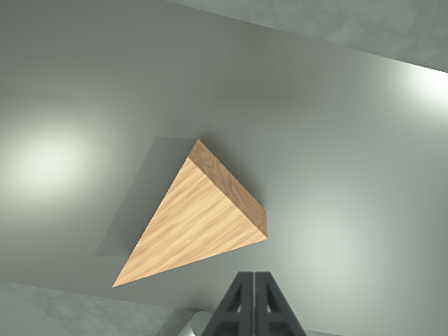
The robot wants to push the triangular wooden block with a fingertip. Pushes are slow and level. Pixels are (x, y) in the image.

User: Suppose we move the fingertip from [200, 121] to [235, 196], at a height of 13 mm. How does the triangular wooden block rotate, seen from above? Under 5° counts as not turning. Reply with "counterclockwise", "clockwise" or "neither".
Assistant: clockwise
